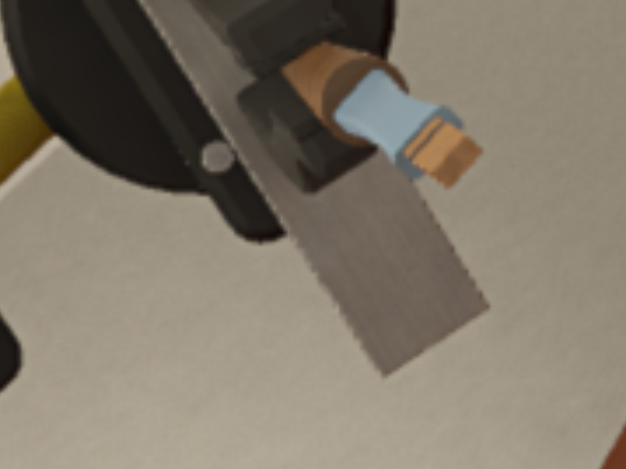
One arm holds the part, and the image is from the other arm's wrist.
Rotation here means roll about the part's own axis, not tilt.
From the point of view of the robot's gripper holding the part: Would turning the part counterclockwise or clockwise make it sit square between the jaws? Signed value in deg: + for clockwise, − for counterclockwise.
-15.9

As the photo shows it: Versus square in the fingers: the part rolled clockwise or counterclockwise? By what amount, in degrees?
counterclockwise, 15.9 degrees
